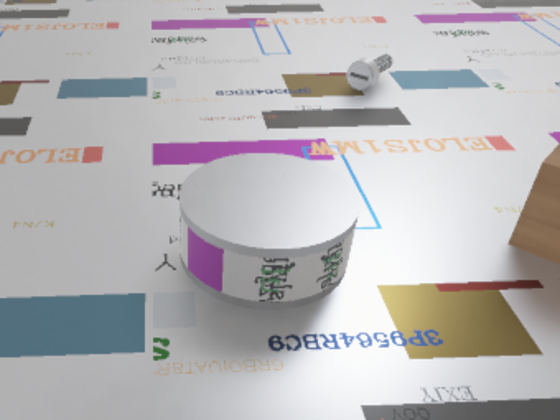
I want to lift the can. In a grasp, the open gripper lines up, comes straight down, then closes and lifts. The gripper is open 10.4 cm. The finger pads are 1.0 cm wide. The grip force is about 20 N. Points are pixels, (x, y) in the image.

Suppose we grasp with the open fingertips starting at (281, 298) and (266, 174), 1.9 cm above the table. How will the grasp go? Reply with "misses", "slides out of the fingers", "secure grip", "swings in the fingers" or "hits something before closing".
secure grip
